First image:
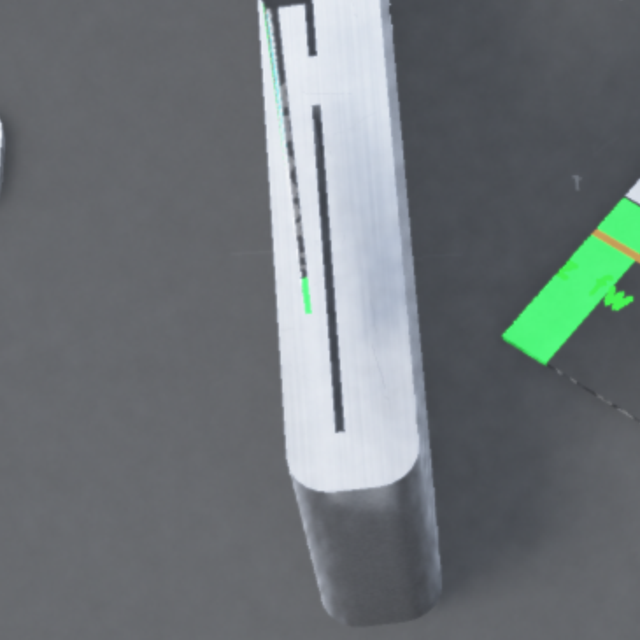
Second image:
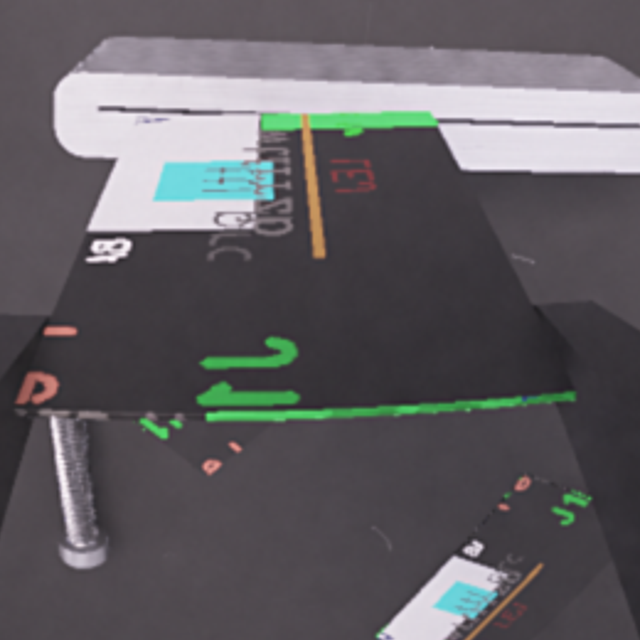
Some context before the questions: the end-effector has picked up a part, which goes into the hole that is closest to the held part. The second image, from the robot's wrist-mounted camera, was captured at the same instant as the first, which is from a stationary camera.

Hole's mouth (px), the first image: (327, 262)
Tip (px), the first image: (285, 150)
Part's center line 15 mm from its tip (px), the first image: (277, 81)
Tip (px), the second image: (284, 115)
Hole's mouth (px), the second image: (232, 113)
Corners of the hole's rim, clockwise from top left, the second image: (102, 105), (364, 115), (363, 121), (102, 111)
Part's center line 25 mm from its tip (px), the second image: (285, 167)
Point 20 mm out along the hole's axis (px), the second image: (225, 144)
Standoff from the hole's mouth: 12.9 mm
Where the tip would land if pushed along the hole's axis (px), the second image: (283, 98)
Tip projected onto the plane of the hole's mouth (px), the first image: (297, 205)

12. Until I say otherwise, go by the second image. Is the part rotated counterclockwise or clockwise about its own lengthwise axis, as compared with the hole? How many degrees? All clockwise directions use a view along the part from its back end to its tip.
Counterclockwise, 3°

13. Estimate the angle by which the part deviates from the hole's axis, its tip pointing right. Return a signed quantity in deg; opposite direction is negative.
-1

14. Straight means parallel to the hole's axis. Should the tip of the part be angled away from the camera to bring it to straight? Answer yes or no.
yes

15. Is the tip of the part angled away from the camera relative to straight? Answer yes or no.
no

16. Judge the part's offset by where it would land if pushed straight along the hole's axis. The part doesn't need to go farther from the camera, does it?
Yes, it does.

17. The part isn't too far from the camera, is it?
No, it isn't.

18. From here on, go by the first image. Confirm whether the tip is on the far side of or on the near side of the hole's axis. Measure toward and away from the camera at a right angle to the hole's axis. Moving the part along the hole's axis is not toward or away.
Far side

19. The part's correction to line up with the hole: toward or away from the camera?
Toward
